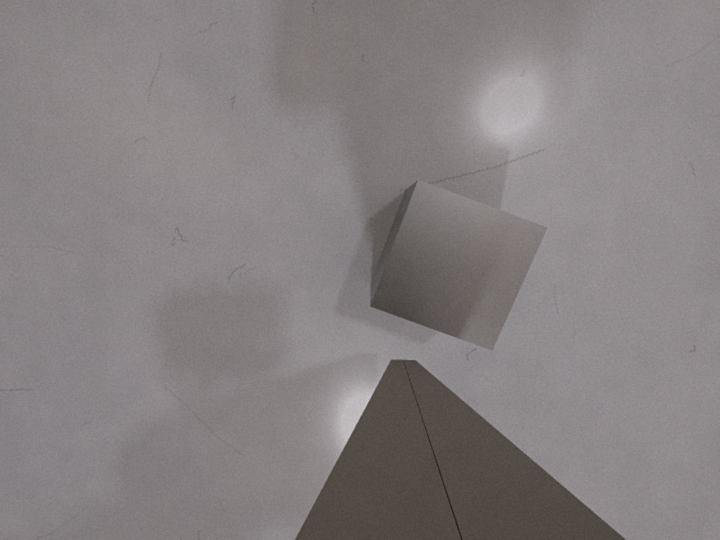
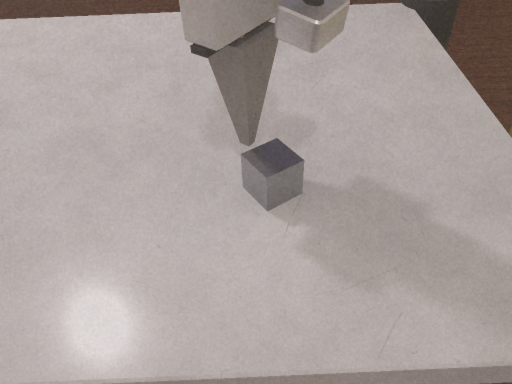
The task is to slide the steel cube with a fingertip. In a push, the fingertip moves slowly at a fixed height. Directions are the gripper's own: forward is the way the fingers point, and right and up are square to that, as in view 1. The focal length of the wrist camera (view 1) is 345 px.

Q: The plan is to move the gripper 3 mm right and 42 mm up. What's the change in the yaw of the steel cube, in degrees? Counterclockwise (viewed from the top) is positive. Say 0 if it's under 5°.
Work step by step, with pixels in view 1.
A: The push goes from [402, 373] to [415, 246].
In view 1, it goes mostly up.
The center of mass is at [442, 259]. Projected to the push's height, it's at [448, 263].
The push's line passes left of the center of mass.
Pushing up, left of the center of mass, turns it clockwise.
Answer: -34

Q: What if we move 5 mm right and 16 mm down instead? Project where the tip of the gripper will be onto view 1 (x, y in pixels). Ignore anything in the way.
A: [416, 419]

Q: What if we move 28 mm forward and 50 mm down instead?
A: [395, 453]

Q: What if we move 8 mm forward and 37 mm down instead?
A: [398, 457]
